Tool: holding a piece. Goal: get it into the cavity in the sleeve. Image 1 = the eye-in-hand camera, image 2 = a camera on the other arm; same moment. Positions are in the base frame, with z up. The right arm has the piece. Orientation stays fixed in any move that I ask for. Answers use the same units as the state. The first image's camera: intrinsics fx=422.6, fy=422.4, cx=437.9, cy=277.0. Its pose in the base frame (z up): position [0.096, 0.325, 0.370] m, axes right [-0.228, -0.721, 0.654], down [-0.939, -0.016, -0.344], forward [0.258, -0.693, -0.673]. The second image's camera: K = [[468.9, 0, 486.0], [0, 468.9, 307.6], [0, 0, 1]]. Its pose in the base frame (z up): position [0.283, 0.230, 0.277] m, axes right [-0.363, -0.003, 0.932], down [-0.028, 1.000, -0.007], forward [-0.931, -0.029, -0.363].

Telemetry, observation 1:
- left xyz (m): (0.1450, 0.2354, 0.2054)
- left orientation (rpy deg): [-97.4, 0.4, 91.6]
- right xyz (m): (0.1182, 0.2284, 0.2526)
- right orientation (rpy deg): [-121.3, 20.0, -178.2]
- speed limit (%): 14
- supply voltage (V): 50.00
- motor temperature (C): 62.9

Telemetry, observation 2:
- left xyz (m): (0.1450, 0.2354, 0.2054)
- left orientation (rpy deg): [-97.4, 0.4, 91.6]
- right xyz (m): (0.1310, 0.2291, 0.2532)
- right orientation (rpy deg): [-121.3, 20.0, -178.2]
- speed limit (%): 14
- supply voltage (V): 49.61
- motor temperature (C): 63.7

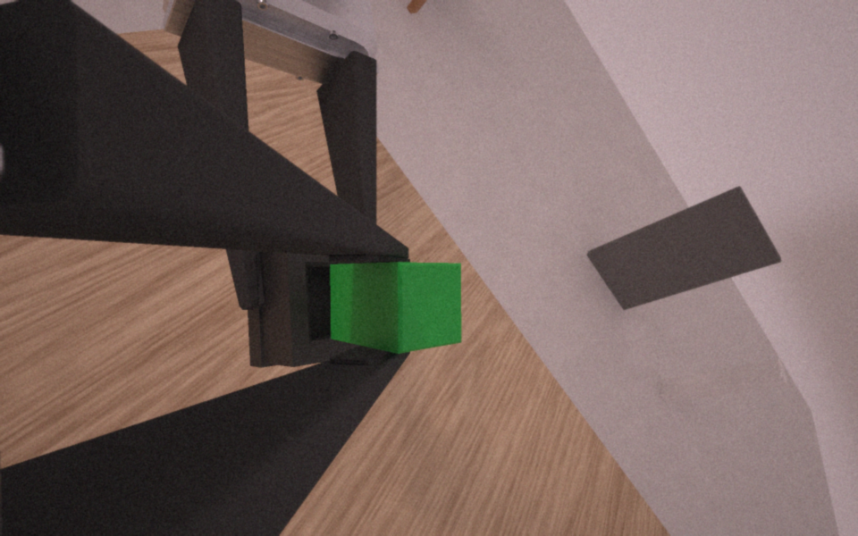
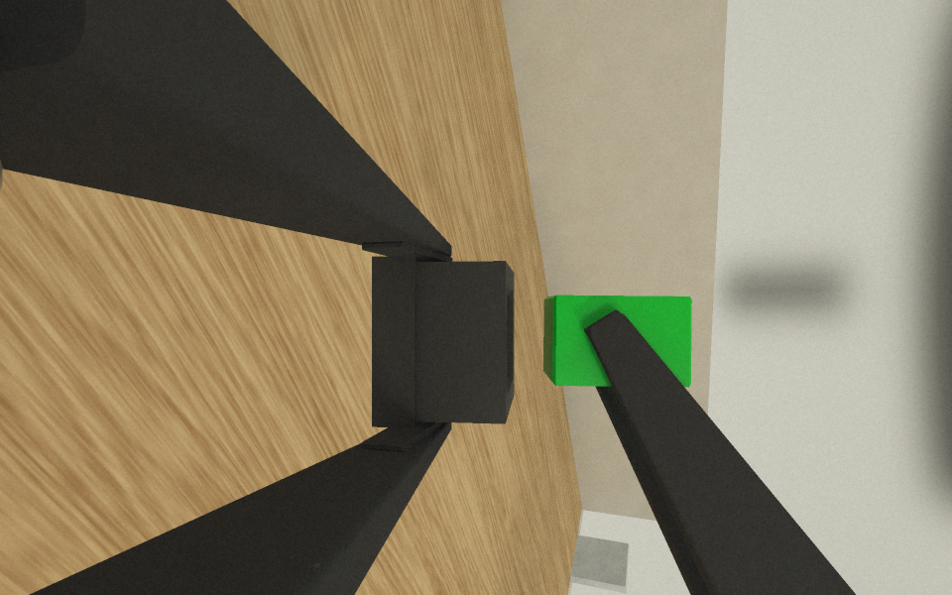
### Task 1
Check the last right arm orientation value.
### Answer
[-121.3, 20.0, -178.2]
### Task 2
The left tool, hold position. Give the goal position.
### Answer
(0.1450, 0.2354, 0.2054)
